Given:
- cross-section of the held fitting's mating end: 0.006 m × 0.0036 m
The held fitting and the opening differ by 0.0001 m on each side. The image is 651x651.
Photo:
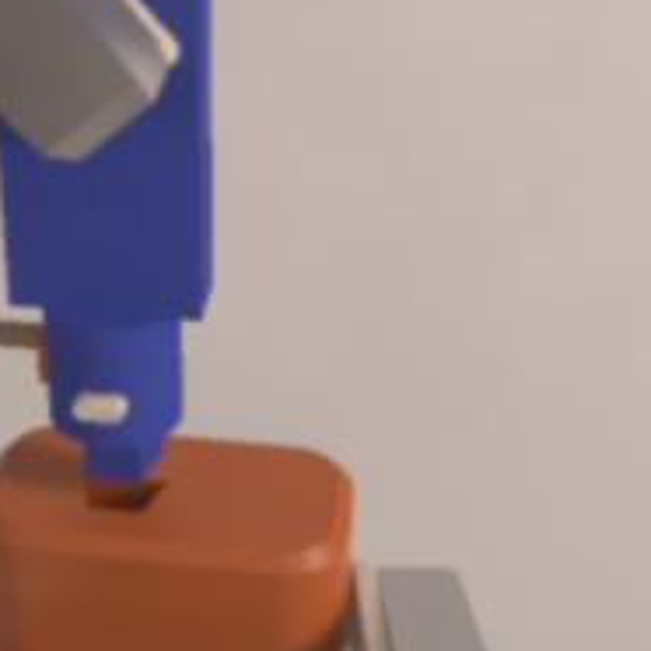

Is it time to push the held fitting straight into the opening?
Yes. It's lined up and straight, so push it straight in.
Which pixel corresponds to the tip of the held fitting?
x=118, y=466
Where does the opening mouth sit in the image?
x=119, y=492
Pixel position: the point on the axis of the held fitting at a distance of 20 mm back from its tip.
x=108, y=220
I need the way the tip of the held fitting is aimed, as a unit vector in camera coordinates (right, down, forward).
[0.02, 0.84, 0.54]
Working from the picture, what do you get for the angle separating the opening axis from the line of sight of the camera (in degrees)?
52.4°
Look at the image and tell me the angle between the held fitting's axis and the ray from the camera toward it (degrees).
53.2°
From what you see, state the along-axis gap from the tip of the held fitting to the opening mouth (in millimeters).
2 mm
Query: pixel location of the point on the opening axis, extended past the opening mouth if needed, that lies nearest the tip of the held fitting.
x=118, y=466
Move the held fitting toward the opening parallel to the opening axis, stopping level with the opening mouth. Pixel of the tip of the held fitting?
x=119, y=492
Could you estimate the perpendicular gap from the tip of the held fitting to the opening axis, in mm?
0 mm
